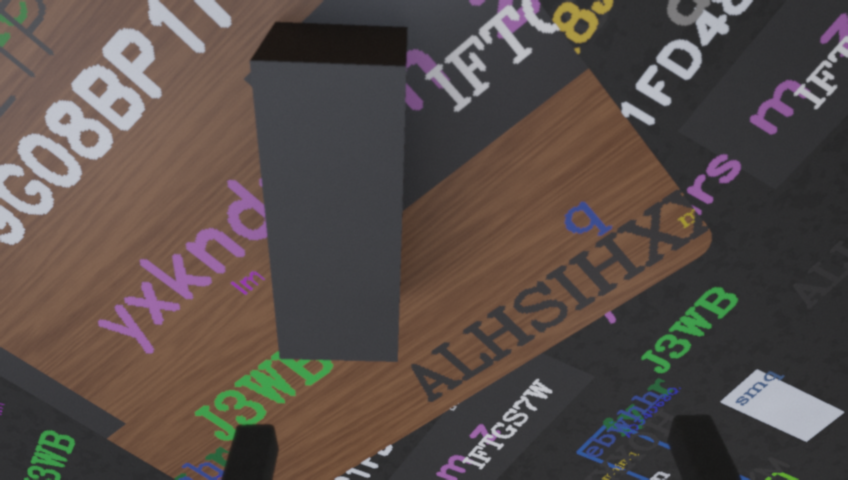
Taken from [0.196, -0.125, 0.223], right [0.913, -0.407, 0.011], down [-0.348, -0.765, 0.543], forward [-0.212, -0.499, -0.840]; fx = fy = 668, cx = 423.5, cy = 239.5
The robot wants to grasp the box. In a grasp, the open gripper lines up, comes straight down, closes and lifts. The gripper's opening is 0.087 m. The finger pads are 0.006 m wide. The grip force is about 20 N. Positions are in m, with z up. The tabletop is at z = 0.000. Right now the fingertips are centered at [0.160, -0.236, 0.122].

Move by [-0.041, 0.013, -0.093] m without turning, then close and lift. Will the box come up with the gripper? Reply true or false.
true

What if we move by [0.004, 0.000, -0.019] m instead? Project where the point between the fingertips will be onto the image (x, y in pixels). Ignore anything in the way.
[482, 367]

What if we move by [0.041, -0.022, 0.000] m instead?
[679, 441]

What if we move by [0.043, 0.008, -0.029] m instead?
[618, 263]

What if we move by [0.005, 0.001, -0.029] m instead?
[484, 336]
